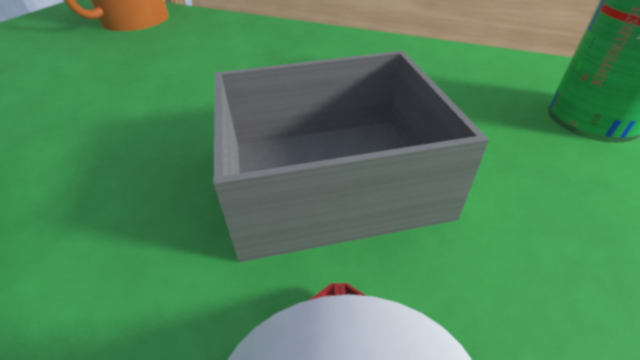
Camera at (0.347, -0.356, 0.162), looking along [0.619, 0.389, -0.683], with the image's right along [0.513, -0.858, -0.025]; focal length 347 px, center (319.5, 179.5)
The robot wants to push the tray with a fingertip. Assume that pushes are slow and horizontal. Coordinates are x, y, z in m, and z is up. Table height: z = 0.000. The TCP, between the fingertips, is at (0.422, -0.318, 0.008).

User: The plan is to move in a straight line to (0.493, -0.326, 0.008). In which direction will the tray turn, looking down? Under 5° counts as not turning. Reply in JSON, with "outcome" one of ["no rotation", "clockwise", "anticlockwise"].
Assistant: {"outcome": "anticlockwise"}
